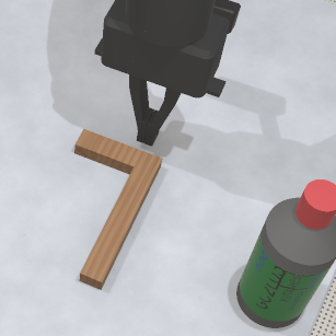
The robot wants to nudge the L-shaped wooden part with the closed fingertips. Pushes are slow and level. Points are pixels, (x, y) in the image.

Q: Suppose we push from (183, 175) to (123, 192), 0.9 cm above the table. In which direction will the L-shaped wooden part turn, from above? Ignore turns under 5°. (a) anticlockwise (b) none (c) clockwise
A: a
